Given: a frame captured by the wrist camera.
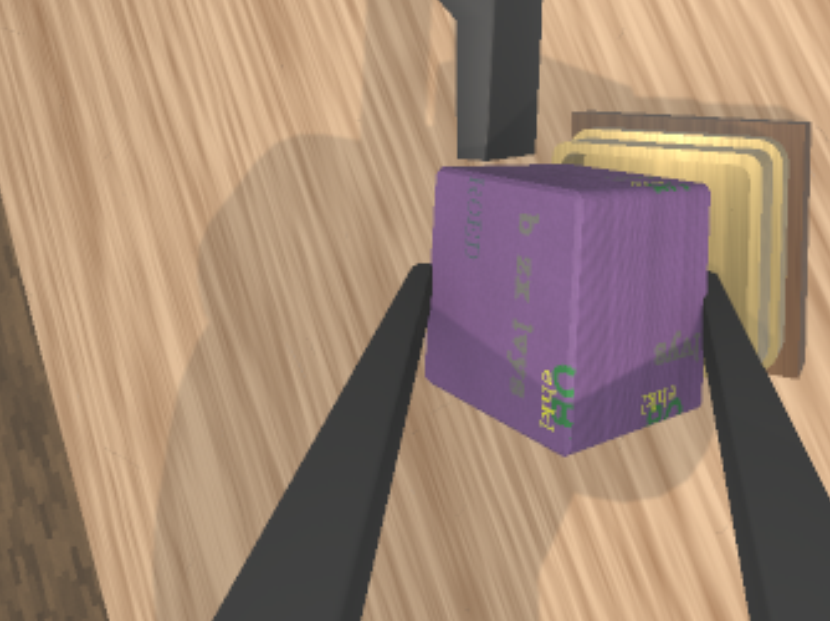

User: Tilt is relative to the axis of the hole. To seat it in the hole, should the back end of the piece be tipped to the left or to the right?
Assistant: right
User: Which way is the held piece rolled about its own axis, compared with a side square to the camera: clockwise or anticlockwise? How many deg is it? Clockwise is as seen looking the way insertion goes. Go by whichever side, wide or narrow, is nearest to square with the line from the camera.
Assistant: clockwise, 17.9°
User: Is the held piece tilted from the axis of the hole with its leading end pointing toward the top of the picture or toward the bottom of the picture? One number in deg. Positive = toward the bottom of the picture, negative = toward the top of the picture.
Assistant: +2.7
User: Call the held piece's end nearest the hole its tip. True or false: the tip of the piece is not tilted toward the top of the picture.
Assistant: True
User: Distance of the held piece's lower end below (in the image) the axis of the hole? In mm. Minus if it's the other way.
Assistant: +0.3
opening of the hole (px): (648, 256)
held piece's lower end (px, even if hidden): (626, 274)
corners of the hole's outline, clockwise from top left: (561, 151), (750, 165), (745, 373), (556, 339)
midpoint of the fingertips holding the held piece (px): (564, 279)
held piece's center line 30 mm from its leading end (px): (499, 295)
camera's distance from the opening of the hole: 16.5 cm
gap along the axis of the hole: 14.1 mm
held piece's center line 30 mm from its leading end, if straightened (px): (562, 317)
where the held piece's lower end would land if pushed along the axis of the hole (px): (649, 258)
